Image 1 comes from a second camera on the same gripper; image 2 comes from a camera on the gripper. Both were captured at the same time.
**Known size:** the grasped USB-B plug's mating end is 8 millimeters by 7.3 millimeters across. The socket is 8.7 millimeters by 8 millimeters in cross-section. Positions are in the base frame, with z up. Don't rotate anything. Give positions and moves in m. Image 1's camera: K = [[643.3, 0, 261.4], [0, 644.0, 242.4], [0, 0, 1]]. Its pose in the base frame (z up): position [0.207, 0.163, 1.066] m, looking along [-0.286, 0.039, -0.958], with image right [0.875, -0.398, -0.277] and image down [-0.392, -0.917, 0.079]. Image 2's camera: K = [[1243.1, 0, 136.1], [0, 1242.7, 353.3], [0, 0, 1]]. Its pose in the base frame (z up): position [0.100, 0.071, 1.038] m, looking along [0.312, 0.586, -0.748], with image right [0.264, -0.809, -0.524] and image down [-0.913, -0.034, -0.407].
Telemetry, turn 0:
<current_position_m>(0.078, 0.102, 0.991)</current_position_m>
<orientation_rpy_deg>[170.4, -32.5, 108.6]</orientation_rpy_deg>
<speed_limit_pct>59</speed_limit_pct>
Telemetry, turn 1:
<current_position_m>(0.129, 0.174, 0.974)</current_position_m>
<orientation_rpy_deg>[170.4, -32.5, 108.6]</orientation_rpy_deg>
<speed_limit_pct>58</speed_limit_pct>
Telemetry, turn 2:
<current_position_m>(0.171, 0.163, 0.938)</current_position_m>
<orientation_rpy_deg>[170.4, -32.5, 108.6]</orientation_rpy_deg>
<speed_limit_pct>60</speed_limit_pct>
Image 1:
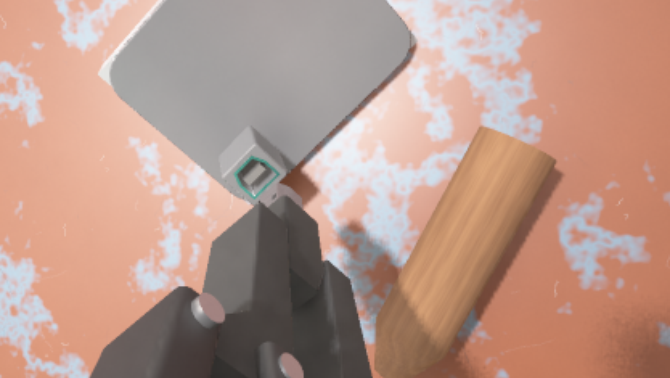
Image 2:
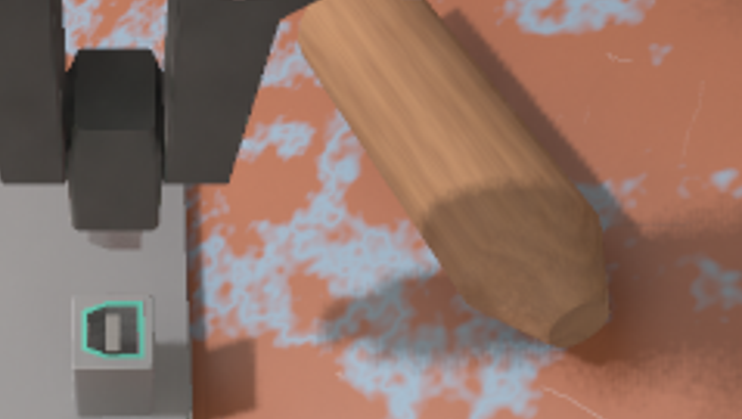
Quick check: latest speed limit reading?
60%
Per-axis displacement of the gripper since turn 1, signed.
(0.042, -0.011, -0.036)
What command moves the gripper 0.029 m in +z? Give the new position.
(0.171, 0.163, 0.967)
